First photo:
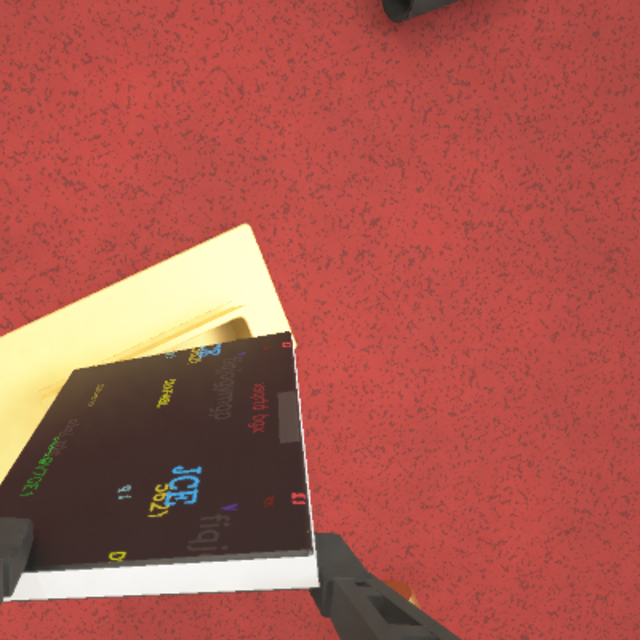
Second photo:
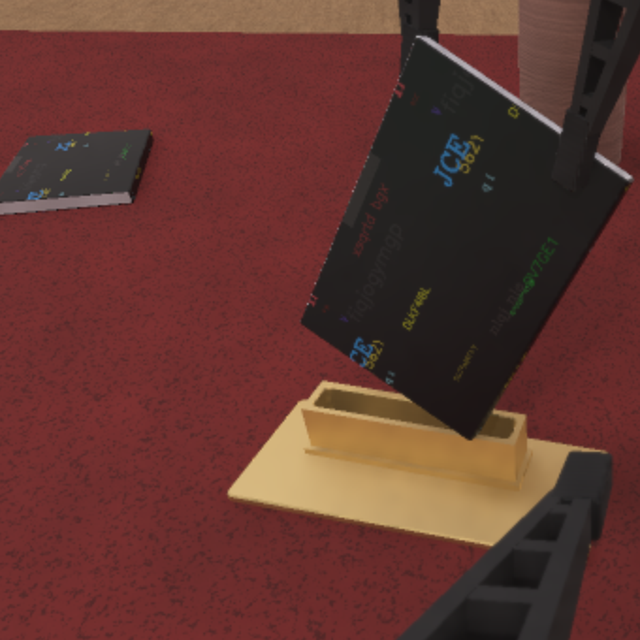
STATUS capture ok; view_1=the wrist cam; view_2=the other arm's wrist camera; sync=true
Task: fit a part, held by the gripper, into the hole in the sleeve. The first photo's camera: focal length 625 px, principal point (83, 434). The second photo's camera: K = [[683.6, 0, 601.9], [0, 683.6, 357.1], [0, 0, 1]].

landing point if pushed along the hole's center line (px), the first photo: (167, 361)
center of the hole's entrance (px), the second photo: (414, 411)
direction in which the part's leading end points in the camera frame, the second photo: [-0.51, 0.75, 0.43]
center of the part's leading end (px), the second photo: (390, 378)
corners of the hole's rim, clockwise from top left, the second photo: (325, 386), (517, 418), (509, 438), (311, 404)
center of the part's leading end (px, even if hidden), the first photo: (177, 362)
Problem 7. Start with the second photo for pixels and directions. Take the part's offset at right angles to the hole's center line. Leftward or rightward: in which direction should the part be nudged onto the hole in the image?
Rightward
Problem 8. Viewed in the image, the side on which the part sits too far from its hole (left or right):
Left
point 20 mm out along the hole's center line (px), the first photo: (164, 376)
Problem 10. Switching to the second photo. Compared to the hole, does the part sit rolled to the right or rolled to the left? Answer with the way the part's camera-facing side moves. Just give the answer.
left
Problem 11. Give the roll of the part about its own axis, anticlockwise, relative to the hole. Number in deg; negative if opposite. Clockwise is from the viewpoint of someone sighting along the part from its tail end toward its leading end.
-10
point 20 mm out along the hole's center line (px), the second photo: (408, 370)
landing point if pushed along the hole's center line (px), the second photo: (396, 412)
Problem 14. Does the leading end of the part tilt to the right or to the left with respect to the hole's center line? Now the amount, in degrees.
left, 28°
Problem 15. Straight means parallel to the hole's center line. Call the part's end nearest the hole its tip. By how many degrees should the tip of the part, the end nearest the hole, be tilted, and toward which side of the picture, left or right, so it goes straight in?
28° to the right
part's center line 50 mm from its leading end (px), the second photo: (446, 267)
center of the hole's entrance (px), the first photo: (153, 373)
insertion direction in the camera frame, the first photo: [-0.07, -0.15, 0.99]
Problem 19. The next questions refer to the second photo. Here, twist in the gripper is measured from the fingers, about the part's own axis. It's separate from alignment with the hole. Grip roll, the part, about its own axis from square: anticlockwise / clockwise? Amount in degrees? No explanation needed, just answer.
anticlockwise, 15°
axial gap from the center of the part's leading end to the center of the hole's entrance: 16.8 mm
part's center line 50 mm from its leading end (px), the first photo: (156, 435)
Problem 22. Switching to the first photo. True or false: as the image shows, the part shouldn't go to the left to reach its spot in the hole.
False
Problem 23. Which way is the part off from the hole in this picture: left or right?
right
